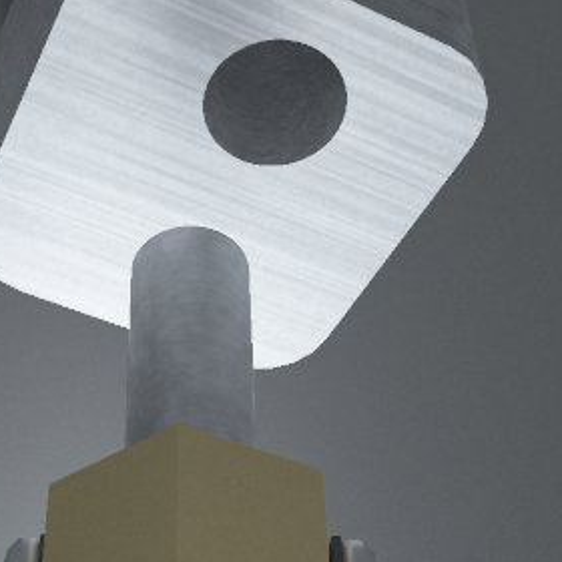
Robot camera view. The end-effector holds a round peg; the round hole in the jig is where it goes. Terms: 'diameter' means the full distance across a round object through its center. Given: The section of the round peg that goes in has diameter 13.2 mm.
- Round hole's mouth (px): (274, 105)
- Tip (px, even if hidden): (190, 266)
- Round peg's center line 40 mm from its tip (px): (190, 547)
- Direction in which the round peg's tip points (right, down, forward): [0.01, -0.80, 0.61]
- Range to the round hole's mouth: 15.5 cm
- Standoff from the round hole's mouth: 11.0 mm
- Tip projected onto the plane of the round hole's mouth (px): (190, 204)
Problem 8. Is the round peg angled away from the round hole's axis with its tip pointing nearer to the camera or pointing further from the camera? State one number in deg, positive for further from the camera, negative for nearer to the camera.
0
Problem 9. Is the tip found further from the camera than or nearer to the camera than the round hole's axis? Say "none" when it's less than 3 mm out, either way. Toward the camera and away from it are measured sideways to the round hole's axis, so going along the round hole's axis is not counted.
Further
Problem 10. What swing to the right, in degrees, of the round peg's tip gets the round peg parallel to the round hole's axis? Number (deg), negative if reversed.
0
